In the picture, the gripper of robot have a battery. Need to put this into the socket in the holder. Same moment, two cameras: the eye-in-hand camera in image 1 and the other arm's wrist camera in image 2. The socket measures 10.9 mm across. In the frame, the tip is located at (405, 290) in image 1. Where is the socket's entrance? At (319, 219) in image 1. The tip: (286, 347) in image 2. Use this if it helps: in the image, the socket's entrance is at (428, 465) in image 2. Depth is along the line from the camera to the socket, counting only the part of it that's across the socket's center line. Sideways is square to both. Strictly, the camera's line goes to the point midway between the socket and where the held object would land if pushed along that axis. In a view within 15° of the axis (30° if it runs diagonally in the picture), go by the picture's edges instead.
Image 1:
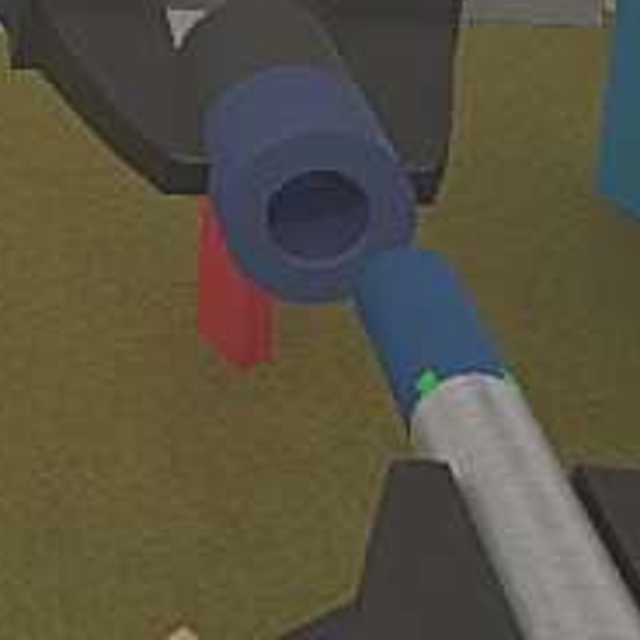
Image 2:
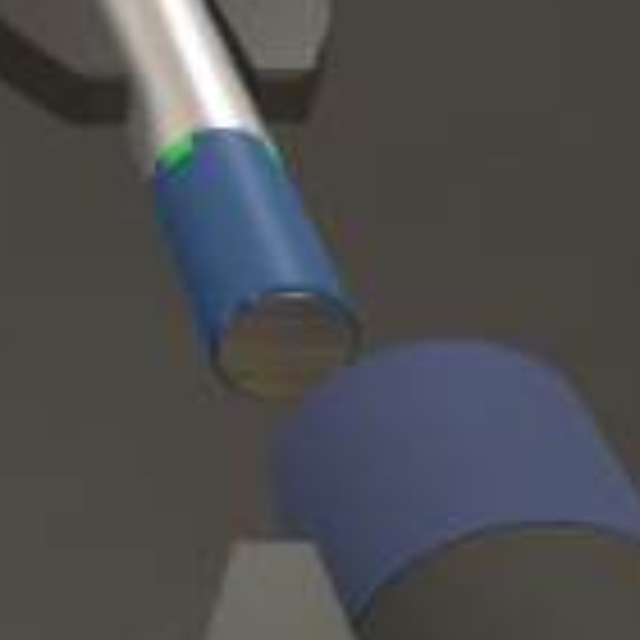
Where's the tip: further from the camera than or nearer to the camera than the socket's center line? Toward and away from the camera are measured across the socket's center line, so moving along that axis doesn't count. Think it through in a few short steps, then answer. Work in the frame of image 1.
Image 1: tip at (405, 290), socket at (319, 219)
Image 2: tip at (286, 347), socket at (428, 465)
Let g be the gap along the axis, d the offset away from image 1's camera, and s the offset to the right in image 1
s ≈ 5.0 mm
In image 1 it looks 8.5 mm out along the axis: 0.62 g + 0.78 d - 0.02 s = 8.5
In image 2 it looks 9.4 mm out along the axis: 0.78 g - 0.35 d + 0.51 s = 9.4
Solving: g = 10.1 mm, d = 3.0 mm
Answer: Further
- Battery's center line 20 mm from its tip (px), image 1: (483, 453)
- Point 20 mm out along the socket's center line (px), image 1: (380, 358)
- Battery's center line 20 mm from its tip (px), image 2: (204, 155)
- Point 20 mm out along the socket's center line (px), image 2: (318, 241)
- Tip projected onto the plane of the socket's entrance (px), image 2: (339, 469)
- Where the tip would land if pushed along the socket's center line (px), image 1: (373, 224)
